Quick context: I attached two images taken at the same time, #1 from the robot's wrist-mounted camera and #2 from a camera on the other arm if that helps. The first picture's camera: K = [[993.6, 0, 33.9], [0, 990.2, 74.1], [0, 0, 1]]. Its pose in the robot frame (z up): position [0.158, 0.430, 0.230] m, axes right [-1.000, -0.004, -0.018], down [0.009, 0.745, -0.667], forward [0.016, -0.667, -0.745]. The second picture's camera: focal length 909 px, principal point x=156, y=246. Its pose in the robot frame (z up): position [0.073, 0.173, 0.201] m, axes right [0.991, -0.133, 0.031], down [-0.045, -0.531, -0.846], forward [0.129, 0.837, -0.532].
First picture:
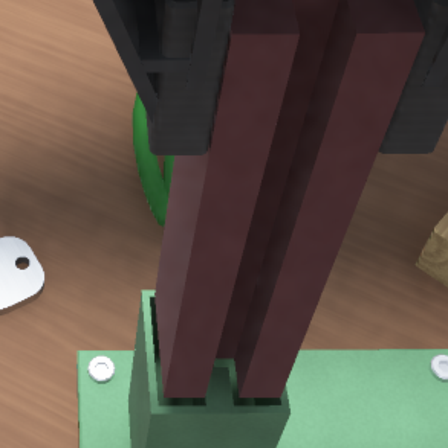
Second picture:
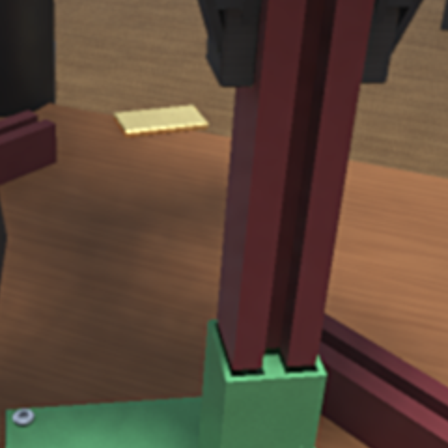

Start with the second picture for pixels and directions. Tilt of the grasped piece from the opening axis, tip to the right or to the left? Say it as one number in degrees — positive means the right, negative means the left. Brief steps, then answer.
Tip at x=264, y=340
50 mm back along its center line: x=286, y=159
If it were straight, that would be at x=286, y=159
The difference has a component of 0.1 px to the left
At about 4.61 px/mm, that's 0.1 / 4.61 = 0.0 mm
Its back end leans asin(0.0 / 50) = 0° that way
Final answer: 0

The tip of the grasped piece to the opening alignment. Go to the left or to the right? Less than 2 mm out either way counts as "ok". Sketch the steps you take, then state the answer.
Tip at x=264, y=340, opening at x=264, y=346
Gap along the axis ≈ 1.9 mm
Pushed straight in, it lands at x=264, y=346
Its miss has a component of 0.8 px to the left
Scale that way ≈ 4.05 px/mm
Offset = 0.8 / 4.05 = 0.2 mm
Final answer: ok
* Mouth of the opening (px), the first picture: x=212, y=348
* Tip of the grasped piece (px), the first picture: x=215, y=343
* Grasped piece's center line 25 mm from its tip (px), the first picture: x=233, y=272
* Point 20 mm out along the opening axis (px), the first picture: x=226, y=294
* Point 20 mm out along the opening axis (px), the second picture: x=272, y=280
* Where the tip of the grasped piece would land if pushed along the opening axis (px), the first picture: x=214, y=348
